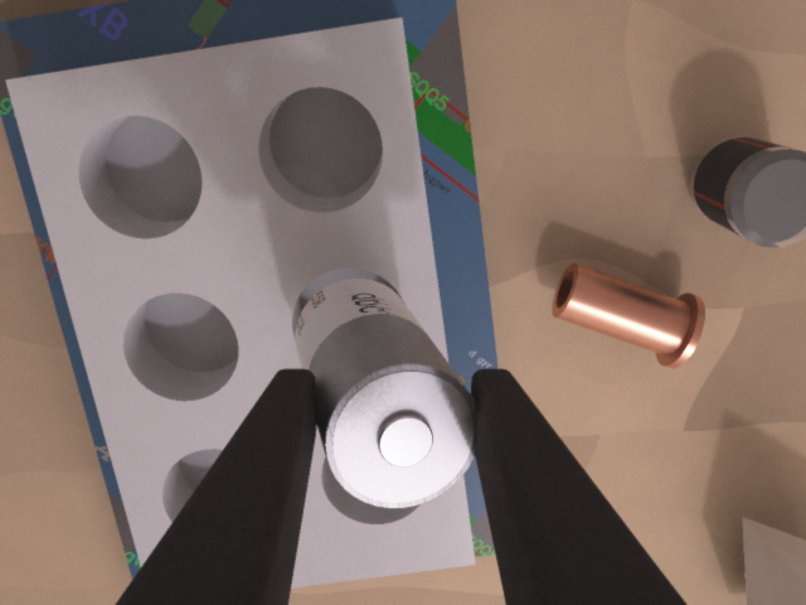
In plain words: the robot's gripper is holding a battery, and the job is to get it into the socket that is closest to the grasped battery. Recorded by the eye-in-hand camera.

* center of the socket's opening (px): x=350, y=324
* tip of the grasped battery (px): x=354, y=335
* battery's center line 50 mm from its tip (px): x=404, y=438
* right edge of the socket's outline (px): x=407, y=330
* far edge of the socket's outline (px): x=344, y=377
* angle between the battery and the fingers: 11°
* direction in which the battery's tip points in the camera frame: [-0.19, -0.30, 0.93]
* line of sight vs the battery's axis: 22°
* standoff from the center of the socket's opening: 11.0 mm
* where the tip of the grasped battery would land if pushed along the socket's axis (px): x=356, y=319
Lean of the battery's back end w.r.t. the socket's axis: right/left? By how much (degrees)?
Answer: right, 11°
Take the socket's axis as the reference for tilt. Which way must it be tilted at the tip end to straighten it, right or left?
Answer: right
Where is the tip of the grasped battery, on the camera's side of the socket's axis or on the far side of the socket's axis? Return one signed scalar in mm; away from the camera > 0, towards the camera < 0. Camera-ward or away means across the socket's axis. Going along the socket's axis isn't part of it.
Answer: -1.4
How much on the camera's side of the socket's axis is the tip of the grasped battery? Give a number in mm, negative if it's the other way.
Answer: +1.4
